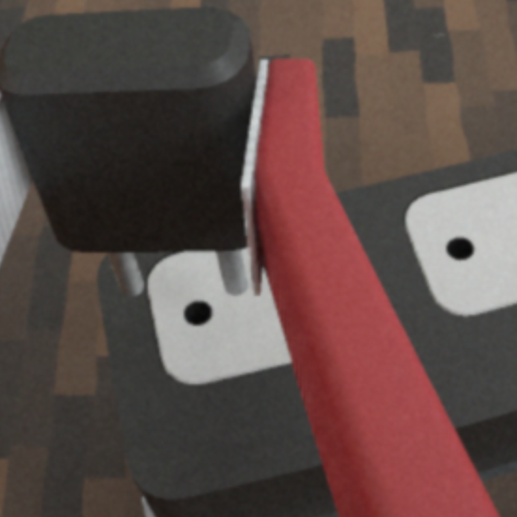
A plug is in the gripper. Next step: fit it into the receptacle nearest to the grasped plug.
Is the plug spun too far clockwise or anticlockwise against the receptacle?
clockwise
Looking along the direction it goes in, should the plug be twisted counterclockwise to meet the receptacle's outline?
Yes.
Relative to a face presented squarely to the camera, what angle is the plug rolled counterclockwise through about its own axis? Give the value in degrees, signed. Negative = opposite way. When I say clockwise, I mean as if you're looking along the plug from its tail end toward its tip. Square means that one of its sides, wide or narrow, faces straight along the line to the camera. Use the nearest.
-19
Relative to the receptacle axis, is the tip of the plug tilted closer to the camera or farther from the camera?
Closer
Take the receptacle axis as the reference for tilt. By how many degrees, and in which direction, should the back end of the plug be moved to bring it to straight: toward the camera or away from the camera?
4°, toward the camera
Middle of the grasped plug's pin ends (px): [183, 288]
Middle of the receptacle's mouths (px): [248, 301]
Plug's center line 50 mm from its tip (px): [127, 80]
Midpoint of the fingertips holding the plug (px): [143, 114]
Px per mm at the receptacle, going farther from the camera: 4.6
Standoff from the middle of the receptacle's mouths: 8.0 mm
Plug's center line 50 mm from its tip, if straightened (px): [131, 98]
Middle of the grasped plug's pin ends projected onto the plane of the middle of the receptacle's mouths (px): [190, 311]
